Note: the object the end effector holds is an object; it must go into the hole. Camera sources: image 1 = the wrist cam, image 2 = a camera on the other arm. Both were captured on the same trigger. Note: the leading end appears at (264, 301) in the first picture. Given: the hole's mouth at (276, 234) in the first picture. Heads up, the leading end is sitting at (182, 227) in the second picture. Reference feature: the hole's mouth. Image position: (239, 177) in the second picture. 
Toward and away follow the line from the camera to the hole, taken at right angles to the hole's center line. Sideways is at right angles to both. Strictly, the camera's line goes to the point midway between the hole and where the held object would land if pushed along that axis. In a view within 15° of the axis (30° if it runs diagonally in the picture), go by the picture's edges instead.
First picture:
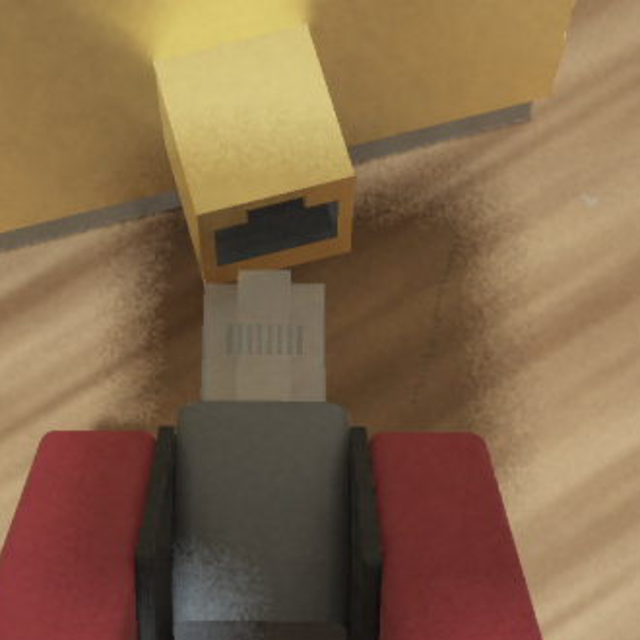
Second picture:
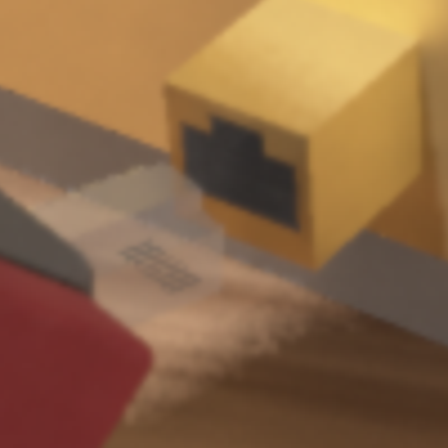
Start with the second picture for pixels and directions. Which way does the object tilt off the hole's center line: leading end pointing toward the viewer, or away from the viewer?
toward
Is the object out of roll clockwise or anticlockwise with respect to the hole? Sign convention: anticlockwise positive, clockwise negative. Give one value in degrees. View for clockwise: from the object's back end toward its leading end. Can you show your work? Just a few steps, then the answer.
Across its leading end, its midline runs from (180, 268) to (184, 184)
Matched to the hole, that would run from (181, 269) to (183, 183)
So it's rolled about 2° clockwise
So: -2
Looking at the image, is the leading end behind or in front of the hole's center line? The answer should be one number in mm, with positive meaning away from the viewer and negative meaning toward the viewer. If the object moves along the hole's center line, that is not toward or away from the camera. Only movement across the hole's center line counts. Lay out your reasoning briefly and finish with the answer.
The second picture: leading end at (182, 227), hole at (239, 177)
The first picture: leading end at (264, 301), hole at (276, 234)
Let g be the gap along the axis, d the offset away from the second picture's camera, and s the offset downward in the second picture
s ≈ 0.0 mm
In the second picture it looks 6.6 mm out along the axis: 0.78 g + 0.63 d = 6.6
In the first picture it looks -3.0 mm across the axis (right is positive): -0.73 d + 0.68 s = -3.0
Solving: g = 5.1 mm, d = 4.1 mm
So: 4.1
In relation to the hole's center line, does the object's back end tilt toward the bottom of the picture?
no
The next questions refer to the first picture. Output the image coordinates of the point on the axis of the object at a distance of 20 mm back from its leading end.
(262, 482)
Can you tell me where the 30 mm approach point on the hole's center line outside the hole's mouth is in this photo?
(360, 515)
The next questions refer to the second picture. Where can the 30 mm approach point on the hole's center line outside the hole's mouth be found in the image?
(18, 369)
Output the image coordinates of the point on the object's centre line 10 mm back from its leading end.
(89, 263)
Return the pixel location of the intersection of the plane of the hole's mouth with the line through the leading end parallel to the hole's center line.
(217, 196)
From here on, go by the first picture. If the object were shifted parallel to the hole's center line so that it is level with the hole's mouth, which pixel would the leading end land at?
(251, 256)
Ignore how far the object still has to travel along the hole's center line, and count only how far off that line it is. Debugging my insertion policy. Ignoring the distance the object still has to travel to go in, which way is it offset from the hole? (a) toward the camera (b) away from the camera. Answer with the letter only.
b
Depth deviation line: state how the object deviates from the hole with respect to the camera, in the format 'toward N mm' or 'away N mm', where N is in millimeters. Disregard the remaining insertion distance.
away 2.9 mm
